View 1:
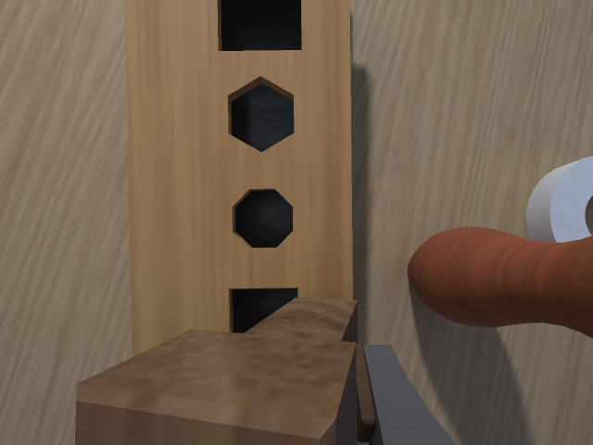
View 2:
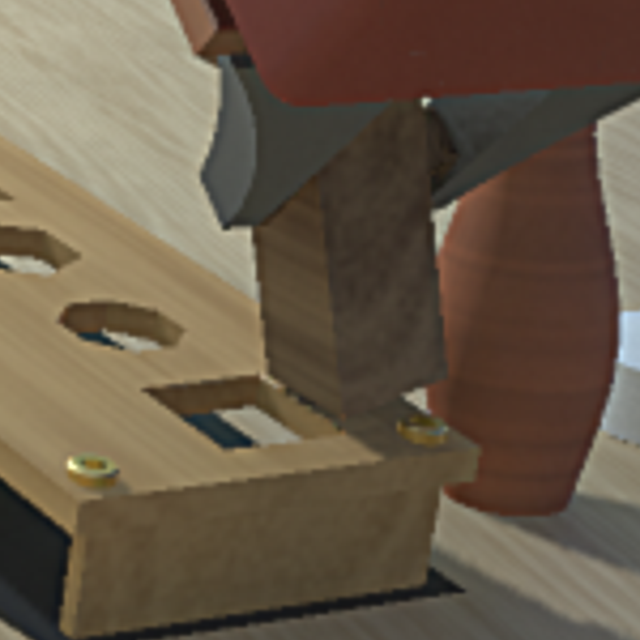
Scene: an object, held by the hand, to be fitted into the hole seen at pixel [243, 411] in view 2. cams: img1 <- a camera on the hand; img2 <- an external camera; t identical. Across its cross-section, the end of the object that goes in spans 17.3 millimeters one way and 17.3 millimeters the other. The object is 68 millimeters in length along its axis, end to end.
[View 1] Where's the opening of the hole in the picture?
(264, 323)
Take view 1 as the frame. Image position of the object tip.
(326, 330)
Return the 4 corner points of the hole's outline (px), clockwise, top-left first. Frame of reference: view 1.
(229, 289), (297, 288), (298, 356), (230, 357)
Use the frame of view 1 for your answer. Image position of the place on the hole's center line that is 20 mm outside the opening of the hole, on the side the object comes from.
(255, 350)
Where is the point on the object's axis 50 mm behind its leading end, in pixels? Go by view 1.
(263, 432)
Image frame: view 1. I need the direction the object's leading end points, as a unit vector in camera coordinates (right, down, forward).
[0.25, 0.04, 0.97]
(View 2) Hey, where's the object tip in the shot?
(357, 376)
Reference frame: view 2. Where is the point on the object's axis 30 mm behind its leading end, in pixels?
(336, 177)
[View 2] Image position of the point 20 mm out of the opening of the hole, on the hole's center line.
(265, 273)
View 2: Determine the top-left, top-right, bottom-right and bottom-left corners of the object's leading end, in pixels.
(267, 375), (370, 334), (448, 377), (343, 420)
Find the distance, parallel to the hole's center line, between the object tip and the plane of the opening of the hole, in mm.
3.7 mm
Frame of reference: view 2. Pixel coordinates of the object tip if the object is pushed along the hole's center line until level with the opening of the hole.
(352, 401)
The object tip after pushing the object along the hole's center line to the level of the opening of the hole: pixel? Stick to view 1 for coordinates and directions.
(324, 326)
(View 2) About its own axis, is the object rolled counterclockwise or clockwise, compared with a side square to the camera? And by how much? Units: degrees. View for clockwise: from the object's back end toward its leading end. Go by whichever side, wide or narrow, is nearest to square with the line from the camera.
Counterclockwise, 34 deg
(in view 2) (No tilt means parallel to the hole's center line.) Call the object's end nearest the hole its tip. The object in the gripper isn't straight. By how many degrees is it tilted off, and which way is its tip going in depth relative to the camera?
7°, tip away from the camera
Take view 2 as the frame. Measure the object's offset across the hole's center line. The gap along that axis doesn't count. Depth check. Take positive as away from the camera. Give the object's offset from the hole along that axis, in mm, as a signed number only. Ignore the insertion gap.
+10.3
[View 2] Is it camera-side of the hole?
No.
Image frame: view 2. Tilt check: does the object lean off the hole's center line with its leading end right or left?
Right
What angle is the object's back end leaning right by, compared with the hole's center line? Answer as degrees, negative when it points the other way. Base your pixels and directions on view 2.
-14
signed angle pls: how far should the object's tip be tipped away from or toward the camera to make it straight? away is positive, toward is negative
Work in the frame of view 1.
-3°
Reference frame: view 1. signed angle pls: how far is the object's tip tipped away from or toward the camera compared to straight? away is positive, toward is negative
+3°
